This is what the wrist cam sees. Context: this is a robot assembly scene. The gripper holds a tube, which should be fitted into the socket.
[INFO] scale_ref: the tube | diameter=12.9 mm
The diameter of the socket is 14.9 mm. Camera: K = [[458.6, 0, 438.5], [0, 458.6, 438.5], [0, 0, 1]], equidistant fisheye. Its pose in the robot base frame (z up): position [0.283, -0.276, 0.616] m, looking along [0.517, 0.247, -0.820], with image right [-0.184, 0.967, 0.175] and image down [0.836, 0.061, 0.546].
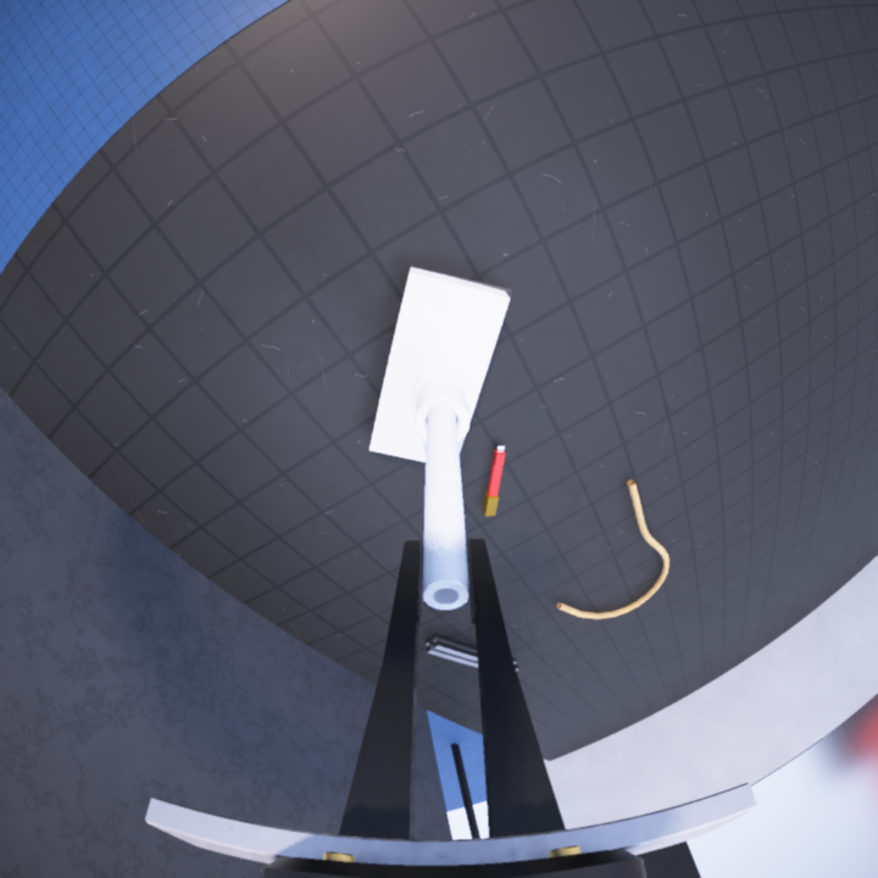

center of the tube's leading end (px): (441,415)
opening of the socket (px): (442,423)
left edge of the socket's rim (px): (426,424)
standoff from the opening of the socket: 0.7 mm
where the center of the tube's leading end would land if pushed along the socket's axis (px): (441,414)
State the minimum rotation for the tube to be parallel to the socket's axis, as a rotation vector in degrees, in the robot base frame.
[0, 0, 0]
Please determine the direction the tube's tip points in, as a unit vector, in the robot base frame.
[0.01, 0.17, -0.98]
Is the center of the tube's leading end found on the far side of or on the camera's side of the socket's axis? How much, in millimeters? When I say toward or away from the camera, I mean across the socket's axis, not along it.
camera's side, 4.6 mm
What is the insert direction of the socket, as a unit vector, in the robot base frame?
[0.01, 0.17, -0.98]
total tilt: 0.0°
